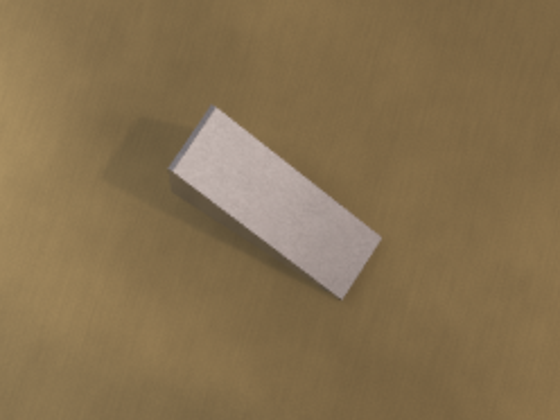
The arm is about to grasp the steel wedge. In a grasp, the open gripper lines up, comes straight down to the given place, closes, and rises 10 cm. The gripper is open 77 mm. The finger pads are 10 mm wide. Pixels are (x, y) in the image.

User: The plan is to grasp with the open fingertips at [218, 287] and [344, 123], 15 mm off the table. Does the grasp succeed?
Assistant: Yes
